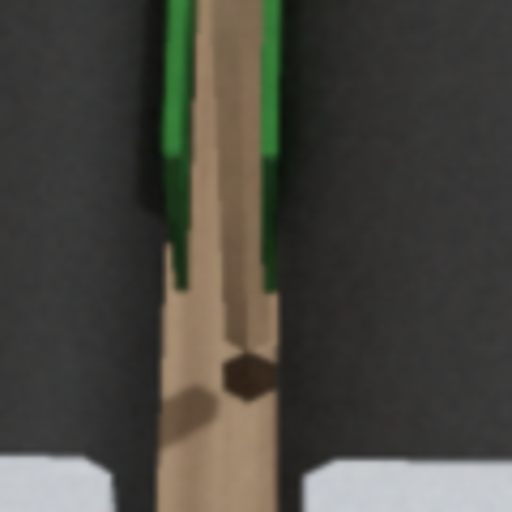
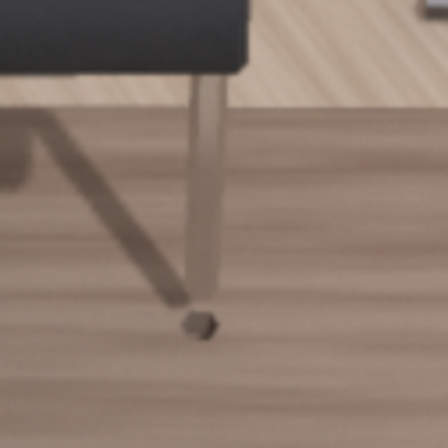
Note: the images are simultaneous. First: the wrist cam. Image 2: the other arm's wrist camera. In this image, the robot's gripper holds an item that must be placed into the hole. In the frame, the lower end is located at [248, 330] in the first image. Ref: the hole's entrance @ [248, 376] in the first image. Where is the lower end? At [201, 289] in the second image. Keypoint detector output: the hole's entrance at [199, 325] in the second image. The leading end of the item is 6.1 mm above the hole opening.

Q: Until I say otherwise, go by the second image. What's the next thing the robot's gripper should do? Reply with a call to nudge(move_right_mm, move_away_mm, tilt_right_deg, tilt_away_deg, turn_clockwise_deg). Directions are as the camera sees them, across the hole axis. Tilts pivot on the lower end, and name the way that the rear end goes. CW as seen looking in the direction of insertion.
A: nudge(0.0, 0.0, 0, 0, 0)
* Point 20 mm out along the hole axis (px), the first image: [244, 213]
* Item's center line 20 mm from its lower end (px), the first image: [243, 156]
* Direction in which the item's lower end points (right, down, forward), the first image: [0.02, 0.60, 0.80]
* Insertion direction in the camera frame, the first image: [0.02, 0.60, 0.80]
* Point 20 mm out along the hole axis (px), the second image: [204, 201]
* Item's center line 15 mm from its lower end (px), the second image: [204, 194]
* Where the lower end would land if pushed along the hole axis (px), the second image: [199, 325]
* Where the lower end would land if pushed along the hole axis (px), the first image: [249, 376]
